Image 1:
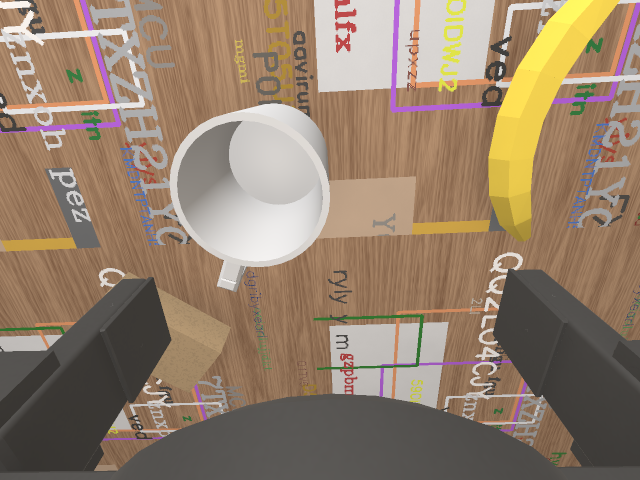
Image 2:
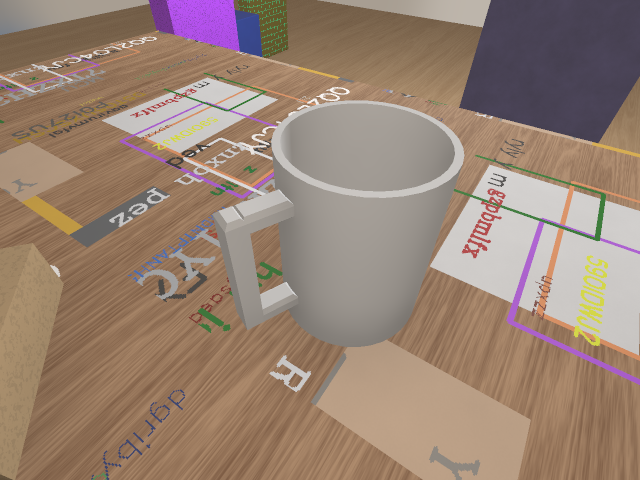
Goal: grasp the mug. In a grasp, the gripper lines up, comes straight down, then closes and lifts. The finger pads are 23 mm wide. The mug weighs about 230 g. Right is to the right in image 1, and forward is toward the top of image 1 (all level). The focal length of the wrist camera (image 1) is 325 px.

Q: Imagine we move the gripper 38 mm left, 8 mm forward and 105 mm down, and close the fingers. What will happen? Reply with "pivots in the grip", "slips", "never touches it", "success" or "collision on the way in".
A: success

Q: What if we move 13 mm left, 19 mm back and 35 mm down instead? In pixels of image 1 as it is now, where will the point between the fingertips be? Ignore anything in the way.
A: (296, 292)

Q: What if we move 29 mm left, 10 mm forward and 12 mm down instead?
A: (236, 256)
